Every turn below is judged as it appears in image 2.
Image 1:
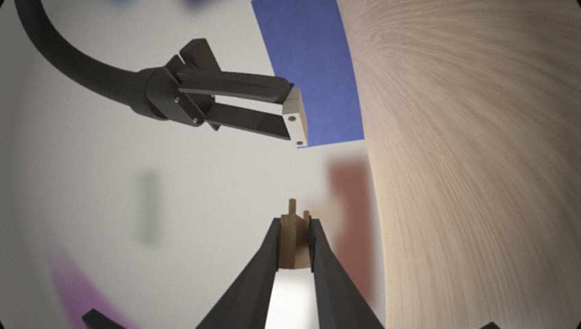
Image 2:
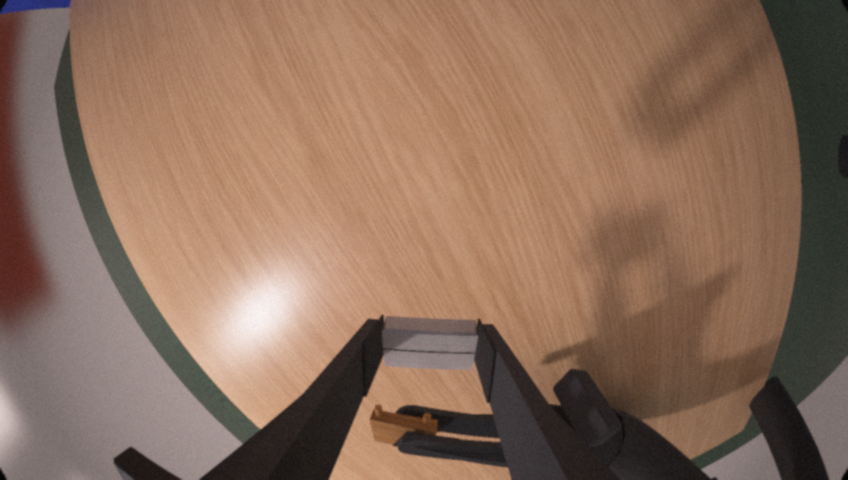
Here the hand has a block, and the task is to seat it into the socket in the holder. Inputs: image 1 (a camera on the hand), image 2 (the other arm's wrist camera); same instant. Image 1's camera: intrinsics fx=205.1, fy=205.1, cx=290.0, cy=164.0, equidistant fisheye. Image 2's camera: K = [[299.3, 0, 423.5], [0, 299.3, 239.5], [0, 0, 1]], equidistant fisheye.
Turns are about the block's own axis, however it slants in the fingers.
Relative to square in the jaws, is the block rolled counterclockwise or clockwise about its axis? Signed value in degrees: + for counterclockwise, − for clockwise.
-19

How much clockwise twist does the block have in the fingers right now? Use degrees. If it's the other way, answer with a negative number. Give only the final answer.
19
